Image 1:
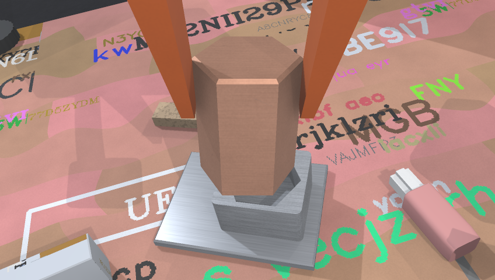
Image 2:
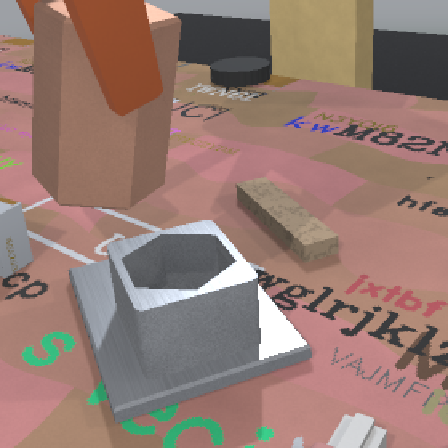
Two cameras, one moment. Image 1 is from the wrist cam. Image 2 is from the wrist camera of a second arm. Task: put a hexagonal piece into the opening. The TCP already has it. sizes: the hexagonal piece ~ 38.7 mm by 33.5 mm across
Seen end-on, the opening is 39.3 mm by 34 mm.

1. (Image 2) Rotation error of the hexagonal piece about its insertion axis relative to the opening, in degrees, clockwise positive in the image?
-14
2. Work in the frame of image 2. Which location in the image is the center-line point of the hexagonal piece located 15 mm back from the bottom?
(101,135)
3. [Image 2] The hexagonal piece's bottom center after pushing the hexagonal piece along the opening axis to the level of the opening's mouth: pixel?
(113,279)
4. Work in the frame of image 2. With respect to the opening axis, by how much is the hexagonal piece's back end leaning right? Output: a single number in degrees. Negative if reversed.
11
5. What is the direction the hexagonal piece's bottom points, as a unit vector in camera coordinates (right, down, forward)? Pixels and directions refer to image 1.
[0.00, 0.79, 0.62]
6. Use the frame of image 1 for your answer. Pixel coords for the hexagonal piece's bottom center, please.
(247,168)
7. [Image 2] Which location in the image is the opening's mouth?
(178,259)
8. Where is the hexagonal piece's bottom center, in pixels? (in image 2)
(98,182)
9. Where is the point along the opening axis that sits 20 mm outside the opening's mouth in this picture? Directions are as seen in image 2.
(172,205)
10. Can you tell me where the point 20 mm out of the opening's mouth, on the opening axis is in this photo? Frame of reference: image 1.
(258,150)
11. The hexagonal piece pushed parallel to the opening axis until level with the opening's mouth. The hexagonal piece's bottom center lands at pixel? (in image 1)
(256,213)
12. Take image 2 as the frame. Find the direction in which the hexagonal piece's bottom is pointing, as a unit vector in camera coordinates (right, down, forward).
[-0.13, 0.91, 0.40]
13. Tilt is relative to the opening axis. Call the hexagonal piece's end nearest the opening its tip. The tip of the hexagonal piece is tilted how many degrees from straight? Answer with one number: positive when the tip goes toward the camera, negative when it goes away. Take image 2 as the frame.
-3°
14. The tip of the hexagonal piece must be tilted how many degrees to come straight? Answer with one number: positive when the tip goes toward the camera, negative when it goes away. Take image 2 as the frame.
+3°
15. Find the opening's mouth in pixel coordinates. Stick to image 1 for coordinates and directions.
(262,176)
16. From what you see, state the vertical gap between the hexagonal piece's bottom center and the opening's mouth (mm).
33.7 mm
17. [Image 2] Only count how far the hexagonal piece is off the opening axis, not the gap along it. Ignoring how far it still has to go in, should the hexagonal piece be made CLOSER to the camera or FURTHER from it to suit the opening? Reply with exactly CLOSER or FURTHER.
FURTHER
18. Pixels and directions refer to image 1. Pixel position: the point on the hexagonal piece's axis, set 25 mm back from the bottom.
(247,119)
